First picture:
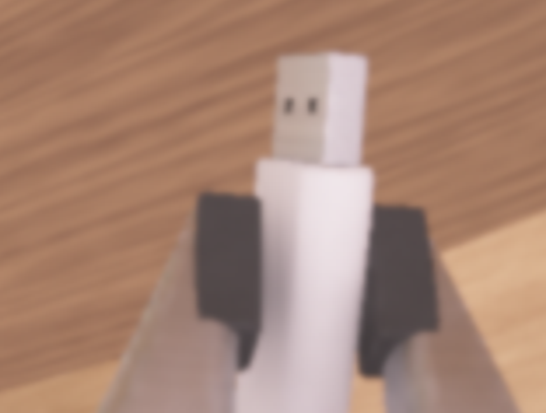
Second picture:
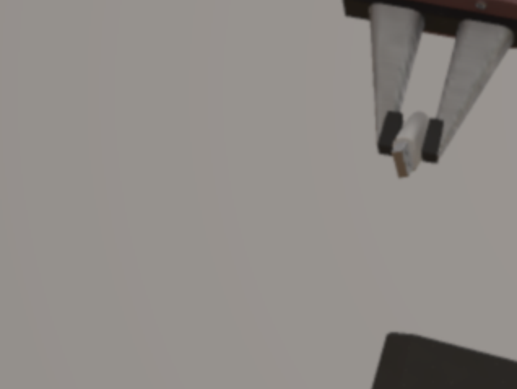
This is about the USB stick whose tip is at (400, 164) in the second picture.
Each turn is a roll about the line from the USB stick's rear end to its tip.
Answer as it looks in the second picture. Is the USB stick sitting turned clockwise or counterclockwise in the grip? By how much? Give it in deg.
21 degrees counterclockwise
